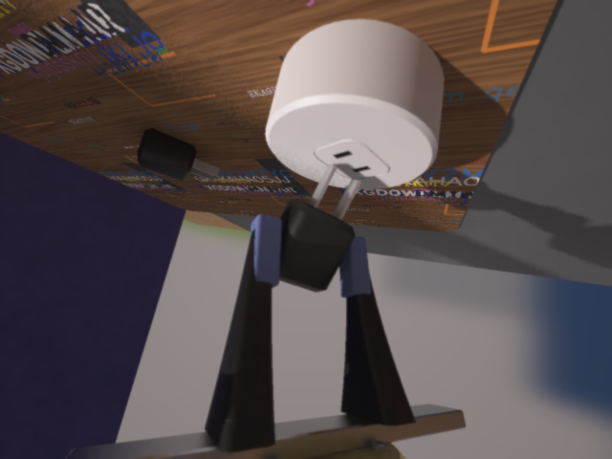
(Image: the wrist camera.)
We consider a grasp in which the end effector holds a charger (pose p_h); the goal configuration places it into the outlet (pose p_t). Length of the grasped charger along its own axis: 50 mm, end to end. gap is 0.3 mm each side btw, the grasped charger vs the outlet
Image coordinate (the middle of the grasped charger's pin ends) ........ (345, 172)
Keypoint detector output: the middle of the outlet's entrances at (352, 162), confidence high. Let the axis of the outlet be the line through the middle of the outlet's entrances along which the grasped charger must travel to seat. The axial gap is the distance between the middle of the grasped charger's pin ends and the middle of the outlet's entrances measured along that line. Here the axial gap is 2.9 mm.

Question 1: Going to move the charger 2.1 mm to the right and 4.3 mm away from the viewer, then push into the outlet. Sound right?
No. That move goes the wrong way. Swing the charger's tail end 18 degrees to the right and 18 degrees toward the viewer, pivoting on its leading end. Turn it 18 degrees clockwise, as seen from its tail end. Move the charger 2.1 mm to the right and 4.3 mm toward the viewer. Then push it straight in.
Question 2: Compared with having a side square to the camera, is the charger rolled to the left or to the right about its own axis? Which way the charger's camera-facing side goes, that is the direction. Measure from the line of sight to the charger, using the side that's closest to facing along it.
Right
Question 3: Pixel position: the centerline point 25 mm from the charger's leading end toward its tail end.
(317, 226)
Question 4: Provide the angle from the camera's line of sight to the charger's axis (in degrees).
83
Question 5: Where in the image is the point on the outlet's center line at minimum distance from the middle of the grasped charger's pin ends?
(351, 169)
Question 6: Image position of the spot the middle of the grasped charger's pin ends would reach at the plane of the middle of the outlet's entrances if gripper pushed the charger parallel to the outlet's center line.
(346, 166)
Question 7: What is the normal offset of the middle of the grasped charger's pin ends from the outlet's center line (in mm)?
4.8
